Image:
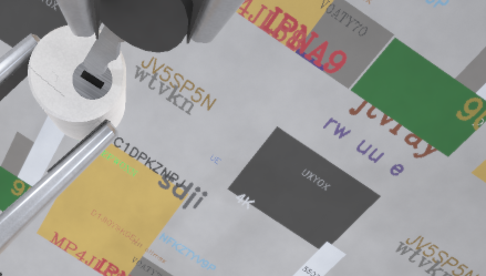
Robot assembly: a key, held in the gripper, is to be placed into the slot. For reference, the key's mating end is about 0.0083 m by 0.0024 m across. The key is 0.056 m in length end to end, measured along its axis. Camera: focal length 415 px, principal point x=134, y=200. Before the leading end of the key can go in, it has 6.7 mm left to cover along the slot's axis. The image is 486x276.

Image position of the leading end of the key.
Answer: x=92, y=70
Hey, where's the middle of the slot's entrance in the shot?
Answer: x=92, y=79
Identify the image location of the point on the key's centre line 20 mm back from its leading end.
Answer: x=110, y=43
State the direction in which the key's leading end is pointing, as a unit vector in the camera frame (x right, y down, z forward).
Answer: [-0.36, 0.10, 0.93]
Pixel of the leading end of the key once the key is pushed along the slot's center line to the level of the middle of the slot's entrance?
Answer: x=94, y=76
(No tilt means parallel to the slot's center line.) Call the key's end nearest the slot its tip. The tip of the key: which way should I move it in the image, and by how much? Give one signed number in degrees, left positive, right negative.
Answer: -19.7°
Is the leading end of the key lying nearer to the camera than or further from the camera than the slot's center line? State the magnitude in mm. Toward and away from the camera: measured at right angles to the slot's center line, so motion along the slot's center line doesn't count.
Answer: 1.0 mm further
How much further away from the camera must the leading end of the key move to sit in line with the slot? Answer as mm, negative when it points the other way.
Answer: -1.0
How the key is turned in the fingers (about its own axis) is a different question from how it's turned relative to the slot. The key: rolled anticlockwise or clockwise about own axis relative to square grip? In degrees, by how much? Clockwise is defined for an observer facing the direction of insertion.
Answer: 27.2° clockwise
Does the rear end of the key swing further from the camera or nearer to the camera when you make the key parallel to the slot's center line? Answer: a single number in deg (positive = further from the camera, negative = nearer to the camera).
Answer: -0.5
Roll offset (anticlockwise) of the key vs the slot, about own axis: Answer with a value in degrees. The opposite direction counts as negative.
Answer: 1.7
